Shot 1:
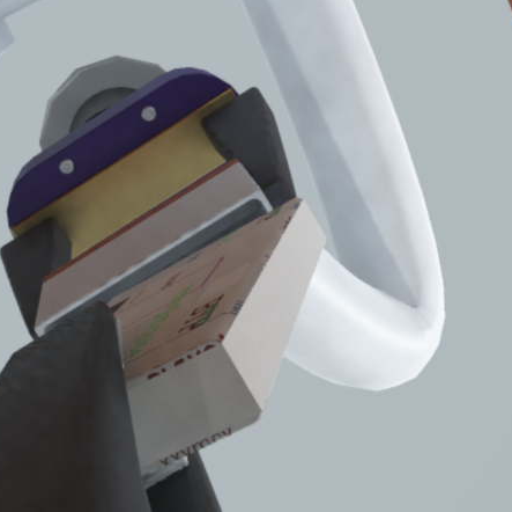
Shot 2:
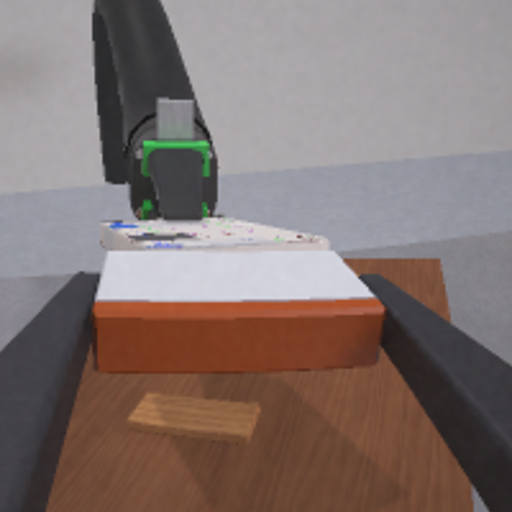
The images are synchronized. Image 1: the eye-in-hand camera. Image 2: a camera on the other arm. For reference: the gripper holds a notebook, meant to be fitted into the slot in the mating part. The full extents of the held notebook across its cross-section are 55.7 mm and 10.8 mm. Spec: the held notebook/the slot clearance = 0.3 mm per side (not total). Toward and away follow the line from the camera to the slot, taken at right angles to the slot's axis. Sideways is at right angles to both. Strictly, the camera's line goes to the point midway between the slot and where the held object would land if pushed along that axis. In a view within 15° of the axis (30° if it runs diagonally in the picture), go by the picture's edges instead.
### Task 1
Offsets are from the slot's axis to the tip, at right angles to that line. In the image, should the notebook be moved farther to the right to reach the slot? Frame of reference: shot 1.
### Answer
No
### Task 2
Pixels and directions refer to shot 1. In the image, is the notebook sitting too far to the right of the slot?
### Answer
Yes
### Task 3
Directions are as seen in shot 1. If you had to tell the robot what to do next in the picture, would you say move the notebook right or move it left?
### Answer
I'd say move it left.
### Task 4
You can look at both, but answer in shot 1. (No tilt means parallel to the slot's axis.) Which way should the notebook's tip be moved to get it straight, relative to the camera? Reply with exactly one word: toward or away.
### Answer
toward
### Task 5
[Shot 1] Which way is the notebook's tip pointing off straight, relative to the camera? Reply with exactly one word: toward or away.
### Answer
away
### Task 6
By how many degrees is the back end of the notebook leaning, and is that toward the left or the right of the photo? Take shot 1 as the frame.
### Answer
17°, toward the left.
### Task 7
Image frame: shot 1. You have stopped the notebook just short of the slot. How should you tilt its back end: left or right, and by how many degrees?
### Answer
Right, 17°
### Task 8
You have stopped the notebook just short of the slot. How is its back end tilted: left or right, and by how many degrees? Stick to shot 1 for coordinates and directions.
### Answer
Left, 17°
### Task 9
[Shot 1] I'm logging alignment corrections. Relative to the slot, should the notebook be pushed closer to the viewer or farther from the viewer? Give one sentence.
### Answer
It should be pushed farther from the viewer.
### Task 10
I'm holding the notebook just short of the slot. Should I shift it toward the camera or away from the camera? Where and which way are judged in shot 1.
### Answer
I should shift it away from the camera.
